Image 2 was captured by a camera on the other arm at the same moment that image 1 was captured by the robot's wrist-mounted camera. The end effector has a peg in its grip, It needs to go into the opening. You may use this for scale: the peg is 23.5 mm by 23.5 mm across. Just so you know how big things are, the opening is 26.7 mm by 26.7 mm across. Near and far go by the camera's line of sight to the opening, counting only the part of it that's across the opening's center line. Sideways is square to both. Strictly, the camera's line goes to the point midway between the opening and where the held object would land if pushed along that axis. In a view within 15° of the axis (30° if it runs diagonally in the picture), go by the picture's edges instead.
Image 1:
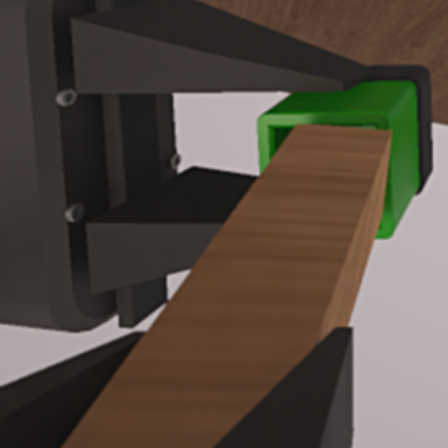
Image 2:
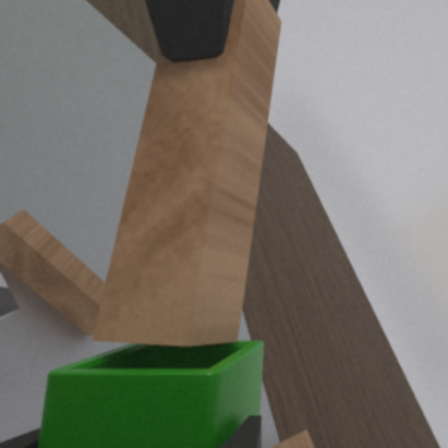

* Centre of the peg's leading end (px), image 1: [340, 170]
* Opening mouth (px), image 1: [325, 177]
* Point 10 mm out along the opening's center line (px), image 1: [310, 194]
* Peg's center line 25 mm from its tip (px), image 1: [316, 221]
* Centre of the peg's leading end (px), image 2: [170, 341]
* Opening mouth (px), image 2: [171, 353]
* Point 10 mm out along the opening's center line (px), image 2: [175, 309]
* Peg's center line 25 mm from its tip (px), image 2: [189, 239]
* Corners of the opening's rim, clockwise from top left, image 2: [75, 367], [145, 343], [246, 343], [205, 367]
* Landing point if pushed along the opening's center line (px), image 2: [170, 349]
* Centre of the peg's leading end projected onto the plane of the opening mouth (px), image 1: [343, 167]

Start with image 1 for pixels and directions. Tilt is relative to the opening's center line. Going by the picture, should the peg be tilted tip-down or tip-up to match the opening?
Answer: tip-down

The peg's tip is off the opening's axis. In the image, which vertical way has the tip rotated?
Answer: Up

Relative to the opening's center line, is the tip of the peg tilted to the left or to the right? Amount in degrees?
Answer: Left, 8°

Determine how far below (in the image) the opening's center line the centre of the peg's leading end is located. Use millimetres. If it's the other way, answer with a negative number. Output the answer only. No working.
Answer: -2.7

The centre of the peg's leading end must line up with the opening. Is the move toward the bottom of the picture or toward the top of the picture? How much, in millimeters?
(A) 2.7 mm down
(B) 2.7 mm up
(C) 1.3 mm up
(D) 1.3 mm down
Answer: A

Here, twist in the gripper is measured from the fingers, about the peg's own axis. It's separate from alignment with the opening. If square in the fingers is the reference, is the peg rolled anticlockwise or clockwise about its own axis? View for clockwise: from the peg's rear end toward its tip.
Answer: Clockwise

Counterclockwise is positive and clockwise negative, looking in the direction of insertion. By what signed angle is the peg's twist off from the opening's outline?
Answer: -9°

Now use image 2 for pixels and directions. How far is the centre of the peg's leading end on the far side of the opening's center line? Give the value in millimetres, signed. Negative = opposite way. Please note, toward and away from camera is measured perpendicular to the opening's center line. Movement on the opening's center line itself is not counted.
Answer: 5.4

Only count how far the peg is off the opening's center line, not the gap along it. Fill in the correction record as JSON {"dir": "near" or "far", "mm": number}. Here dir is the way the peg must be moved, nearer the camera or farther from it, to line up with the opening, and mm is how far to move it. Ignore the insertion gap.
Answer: {"dir": "near", "mm": 5.4}
